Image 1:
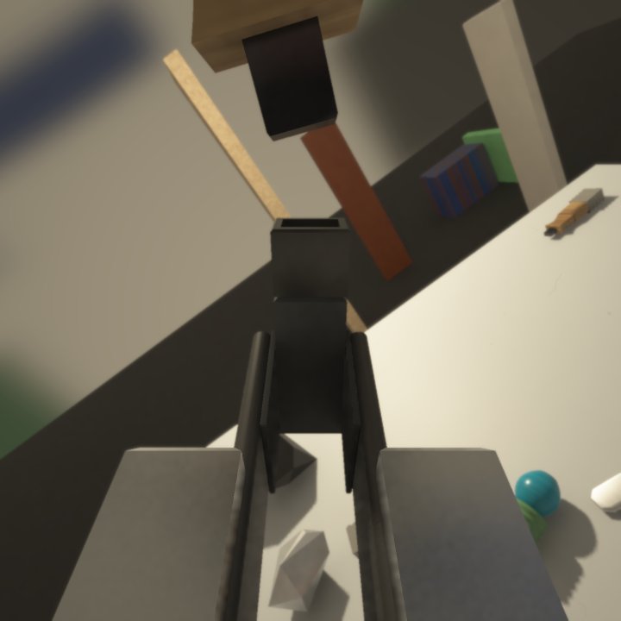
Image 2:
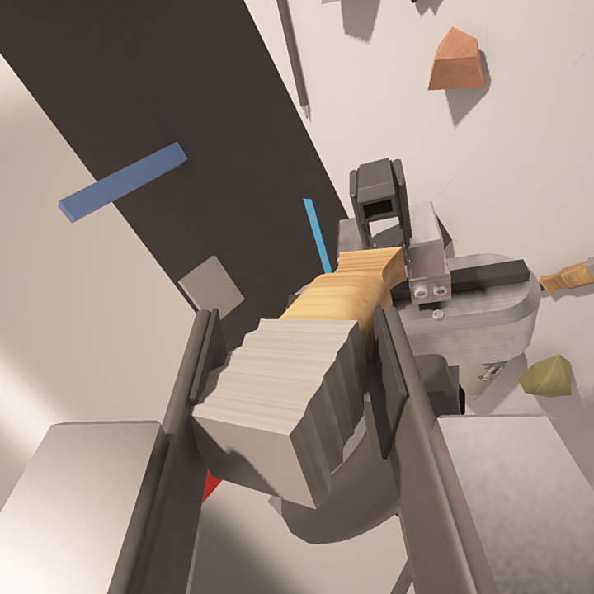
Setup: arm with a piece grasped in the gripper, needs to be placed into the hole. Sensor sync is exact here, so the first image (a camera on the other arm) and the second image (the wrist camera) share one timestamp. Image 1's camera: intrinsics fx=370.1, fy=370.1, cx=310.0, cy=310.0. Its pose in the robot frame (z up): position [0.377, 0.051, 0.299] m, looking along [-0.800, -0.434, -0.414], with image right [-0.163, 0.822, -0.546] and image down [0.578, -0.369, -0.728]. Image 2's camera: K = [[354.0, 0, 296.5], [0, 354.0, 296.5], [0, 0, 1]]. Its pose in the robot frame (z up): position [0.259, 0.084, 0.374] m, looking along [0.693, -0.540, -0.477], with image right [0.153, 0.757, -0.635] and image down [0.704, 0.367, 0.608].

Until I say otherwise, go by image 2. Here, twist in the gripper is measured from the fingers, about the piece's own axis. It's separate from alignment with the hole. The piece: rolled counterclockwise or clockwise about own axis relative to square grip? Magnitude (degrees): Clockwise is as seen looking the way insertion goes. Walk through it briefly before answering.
Across its tip, its midline runs from [368, 253] to [393, 251]
Square in the fingers, that would run from [368, 250] to [393, 254]
So it's rolled about 16° counterclockwise
Answer: Counterclockwise, 16 deg

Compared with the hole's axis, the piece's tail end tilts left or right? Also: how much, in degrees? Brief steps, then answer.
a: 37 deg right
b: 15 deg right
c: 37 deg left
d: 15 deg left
Tip at [380, 252]
50 mm back along its center line: [318, 347]
If it were straight, that would be at [388, 377]
The difference has a component of 67.4 px left
At about 5.08 px/mm, that's 67.4 / 5.08 = 13.3 mm
Its tail end leans asin(13.3 / 50) = 15° that way, so its tip points right
Answer: d

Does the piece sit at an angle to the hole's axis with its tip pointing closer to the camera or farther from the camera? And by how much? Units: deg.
Farther, 8 deg

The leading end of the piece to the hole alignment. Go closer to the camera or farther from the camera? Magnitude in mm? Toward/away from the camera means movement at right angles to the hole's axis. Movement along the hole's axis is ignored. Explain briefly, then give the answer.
Image 2: tip at [380, 252], hole at [378, 209]
Image 1: tip at [303, 130], hole at [310, 223]
Let g be the gap along the axis, d the offset away from image 2's camera, and s the offset to the right in image 2
s ≈ 0.1 mm
In image 2 it looks 12.9 mm out along the axis: 0.39 g + 0.92 d = 12.9
In image 1 it looks 10.9 mm out along the axis: 0.97 g - 0.23 d - 0.03 s = 10.9
Solving: g = 13.2 mm, d = 8.4 mm
Answer: Closer, 8.4 mm
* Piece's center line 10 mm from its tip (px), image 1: [280, 35]
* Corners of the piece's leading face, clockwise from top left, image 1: [269, 136], [337, 117], [334, 124], [273, 141]
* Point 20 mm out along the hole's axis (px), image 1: [310, 72]
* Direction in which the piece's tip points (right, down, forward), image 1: [0.25, 0.92, 0.29]
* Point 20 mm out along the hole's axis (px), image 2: [379, 238]
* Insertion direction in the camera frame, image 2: [0.16, -0.59, 0.79]
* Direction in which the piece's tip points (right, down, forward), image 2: [0.43, -0.48, 0.76]
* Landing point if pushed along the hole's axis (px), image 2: [379, 233]
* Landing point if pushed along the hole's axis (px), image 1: [304, 237]
